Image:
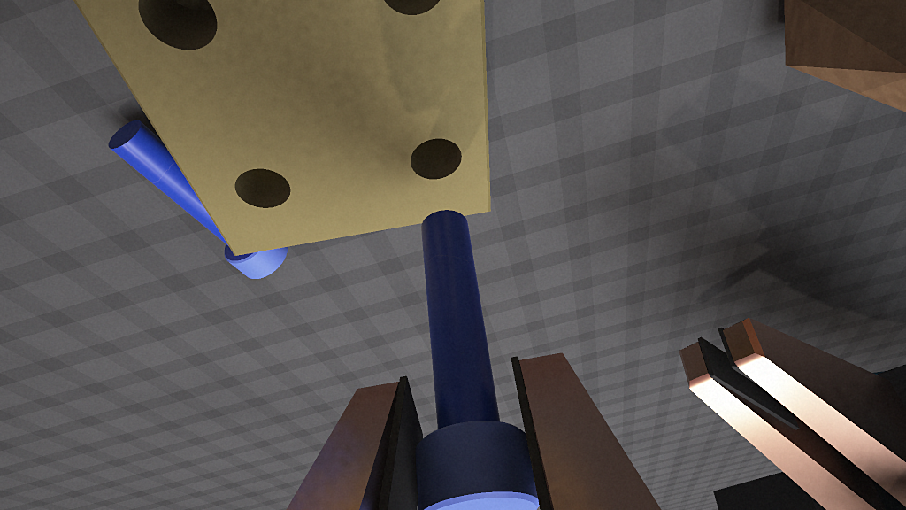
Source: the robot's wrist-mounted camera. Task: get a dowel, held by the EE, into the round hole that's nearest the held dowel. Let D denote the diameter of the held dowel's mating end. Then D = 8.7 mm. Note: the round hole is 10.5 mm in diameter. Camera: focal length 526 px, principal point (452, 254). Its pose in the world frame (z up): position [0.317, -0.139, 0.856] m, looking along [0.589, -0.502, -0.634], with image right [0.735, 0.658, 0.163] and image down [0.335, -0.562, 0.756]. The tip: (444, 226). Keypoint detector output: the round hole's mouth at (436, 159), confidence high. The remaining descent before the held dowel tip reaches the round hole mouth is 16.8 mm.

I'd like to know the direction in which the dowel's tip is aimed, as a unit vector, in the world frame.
[0.06, 0.03, -1.00]
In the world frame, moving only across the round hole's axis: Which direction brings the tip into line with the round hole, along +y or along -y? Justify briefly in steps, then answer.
Move right ≈ 1.2 mm, along [0.65, 0.76, 0.00]
Move farther from the camera ≈ -1.8 mm, along [0.76, -0.65, 0.00]
y: 1.2 × 0.76 + -1.8 × -0.65 = 2.1 mm
Answer: +y
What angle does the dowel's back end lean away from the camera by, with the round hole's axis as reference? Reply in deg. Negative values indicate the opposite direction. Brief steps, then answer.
If it were straight, the dowel would be seen about 47° from end-on
It's seen about 46° from end-on
Its back end leans 47 - 46 = 1° closer to the camera, so its tip points farther from the camera
Answer: -1
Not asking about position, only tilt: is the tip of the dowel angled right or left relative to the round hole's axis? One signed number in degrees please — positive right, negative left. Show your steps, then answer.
Tip at (444, 226)
30 mm back along its center line: (462, 372)
If it were straight, that would be at (475, 372)
The difference has a component of 12.5 px left
At about 6.73 px/mm, that's 12.5 / 6.73 = 1.9 mm
Its back end leans asin(1.9 / 30) = 4° that way, so its tip points right
Answer: 4
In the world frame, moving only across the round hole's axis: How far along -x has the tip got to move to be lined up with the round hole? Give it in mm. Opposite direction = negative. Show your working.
Move right ≈ 1.2 mm, along [0.65, 0.76, 0.00]
Move farther from the camera ≈ -1.8 mm, along [0.76, -0.65, 0.00]
x: 1.2 × 0.65 + -1.8 × 0.76 = -0.6 mm
Answer: 0.6
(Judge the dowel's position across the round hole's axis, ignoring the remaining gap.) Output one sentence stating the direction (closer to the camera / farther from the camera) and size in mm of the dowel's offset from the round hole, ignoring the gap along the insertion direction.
The dowel is 1.8 mm farther from the camera.
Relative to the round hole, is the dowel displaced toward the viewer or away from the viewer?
Away from the viewer
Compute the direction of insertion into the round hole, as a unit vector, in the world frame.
[0.00, 0.00, -1.00]
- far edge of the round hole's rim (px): (440, 178)
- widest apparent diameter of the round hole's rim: 52 px
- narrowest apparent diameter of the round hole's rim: 40 px
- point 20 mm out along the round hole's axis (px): (452, 231)
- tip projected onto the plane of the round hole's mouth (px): (432, 167)
